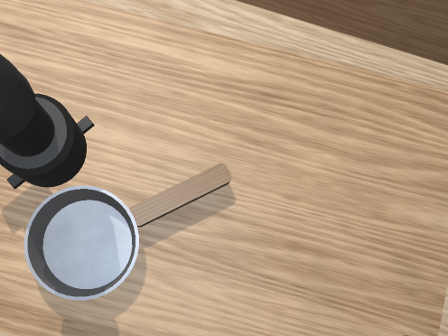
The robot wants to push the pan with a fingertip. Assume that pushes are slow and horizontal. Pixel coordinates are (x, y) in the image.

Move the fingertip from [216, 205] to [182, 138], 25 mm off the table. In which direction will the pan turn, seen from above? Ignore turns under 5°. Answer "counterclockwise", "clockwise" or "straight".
counterclockwise
